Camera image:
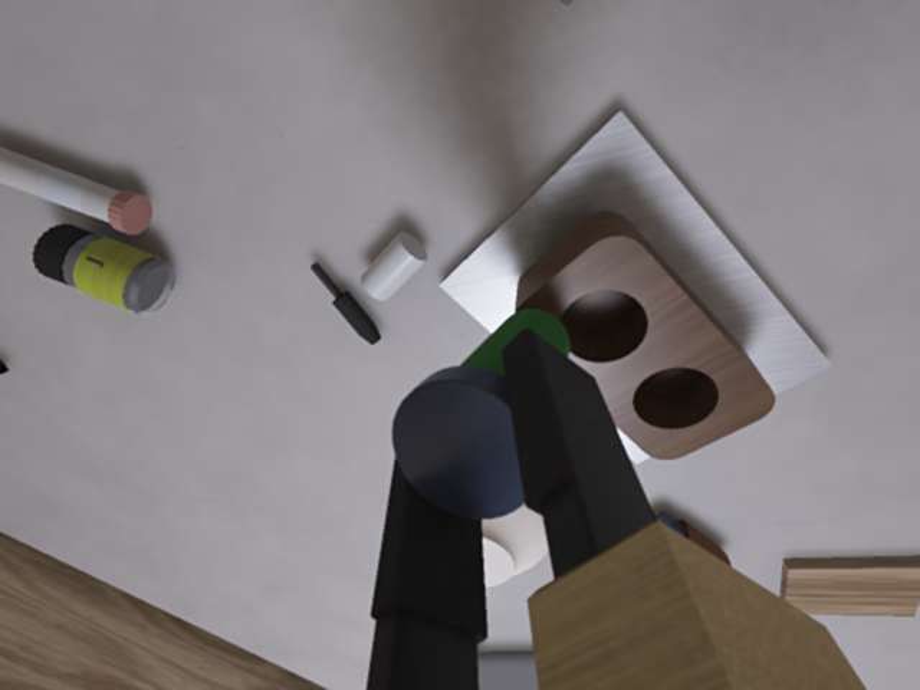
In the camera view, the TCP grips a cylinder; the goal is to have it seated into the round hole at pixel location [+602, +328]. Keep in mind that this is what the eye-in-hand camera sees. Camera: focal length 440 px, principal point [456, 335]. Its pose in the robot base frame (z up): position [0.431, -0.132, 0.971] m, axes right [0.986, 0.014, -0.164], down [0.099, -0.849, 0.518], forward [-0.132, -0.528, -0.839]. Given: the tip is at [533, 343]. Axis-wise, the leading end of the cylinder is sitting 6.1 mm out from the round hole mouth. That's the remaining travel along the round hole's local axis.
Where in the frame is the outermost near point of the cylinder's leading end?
[531, 313]
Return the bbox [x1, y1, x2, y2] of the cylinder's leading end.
[503, 313, 564, 371]
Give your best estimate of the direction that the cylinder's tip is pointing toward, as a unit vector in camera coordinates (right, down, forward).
[0.36, -0.29, 0.89]
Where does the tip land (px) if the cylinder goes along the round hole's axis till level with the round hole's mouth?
[533, 334]
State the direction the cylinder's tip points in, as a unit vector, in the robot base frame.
[0.21, -0.21, -0.95]
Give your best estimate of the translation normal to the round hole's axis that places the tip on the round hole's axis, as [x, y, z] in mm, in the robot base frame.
[22.9, 5.1, 0.0]
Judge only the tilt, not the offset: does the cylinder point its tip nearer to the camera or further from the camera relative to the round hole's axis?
further
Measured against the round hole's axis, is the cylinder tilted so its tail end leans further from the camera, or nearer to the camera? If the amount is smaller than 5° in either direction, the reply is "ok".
nearer
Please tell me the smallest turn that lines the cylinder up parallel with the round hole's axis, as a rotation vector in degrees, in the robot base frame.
[12, 12, 0]
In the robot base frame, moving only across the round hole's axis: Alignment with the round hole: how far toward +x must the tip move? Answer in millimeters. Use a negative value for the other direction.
22.9
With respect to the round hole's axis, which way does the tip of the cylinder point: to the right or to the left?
right
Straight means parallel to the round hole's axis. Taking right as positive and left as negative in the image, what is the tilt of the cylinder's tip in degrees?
9°
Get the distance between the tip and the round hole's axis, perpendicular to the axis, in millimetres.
23.5 mm
